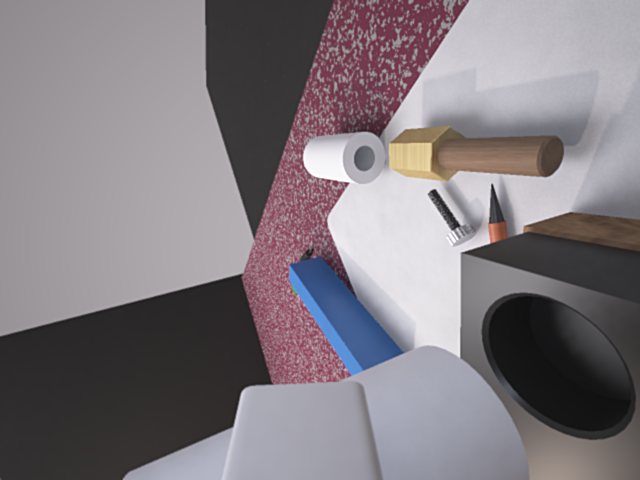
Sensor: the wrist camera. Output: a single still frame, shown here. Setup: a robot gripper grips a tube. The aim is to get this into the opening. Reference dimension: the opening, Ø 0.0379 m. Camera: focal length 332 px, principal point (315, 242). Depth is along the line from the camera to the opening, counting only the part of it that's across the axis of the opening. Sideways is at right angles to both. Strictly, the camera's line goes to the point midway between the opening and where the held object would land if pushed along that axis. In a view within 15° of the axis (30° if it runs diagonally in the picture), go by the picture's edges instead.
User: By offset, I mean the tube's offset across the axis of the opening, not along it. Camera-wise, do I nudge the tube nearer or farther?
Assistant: farther
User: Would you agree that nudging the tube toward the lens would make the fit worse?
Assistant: Yes
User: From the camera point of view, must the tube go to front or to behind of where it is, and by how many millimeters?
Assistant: To behind, 1 mm
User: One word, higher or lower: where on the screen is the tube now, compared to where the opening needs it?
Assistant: lower
